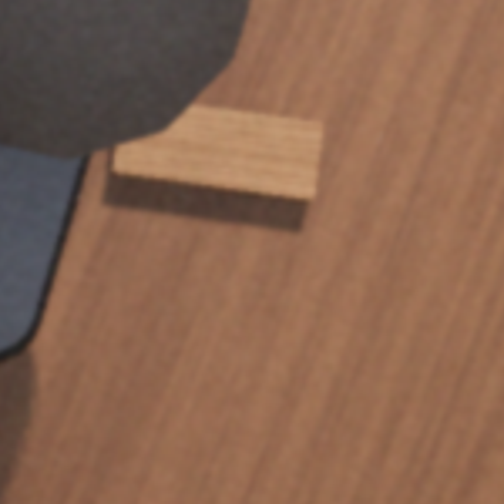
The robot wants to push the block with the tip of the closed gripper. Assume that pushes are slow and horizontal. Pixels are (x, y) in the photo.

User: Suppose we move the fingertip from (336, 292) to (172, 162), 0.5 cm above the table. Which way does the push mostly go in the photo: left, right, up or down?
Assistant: left

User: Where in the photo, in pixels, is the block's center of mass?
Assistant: (216, 150)

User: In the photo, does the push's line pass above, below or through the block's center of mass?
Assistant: Below it

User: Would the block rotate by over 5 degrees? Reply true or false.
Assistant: true
